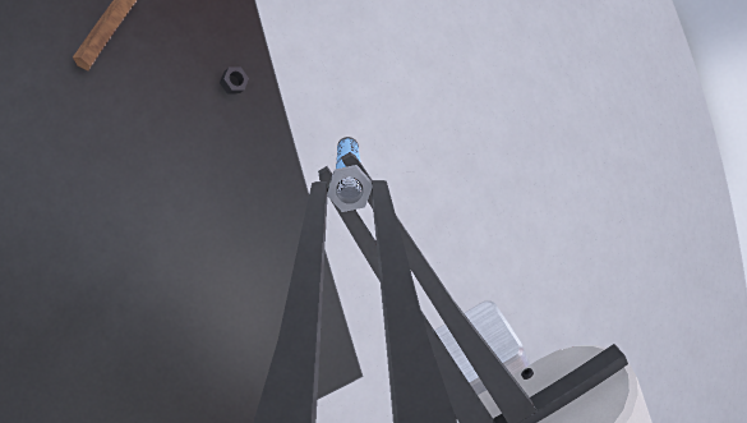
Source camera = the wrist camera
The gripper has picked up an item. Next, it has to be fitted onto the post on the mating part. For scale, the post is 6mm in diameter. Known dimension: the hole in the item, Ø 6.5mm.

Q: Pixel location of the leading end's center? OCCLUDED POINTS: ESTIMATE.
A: (349, 185)
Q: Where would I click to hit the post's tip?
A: (349, 197)
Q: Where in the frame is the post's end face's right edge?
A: (361, 197)
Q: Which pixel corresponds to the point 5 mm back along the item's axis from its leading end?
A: (349, 190)
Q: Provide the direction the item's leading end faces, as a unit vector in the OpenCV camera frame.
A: [0.01, -0.13, 0.99]
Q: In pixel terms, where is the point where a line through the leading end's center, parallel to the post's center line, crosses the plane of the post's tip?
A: (349, 185)
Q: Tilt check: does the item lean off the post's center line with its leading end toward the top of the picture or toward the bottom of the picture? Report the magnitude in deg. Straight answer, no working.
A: 0°
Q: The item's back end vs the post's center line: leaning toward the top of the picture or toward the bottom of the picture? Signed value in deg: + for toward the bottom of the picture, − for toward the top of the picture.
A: 0
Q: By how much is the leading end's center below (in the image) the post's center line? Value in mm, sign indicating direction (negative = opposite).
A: -3.0
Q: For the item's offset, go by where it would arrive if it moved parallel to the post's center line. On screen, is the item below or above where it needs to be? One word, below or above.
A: above
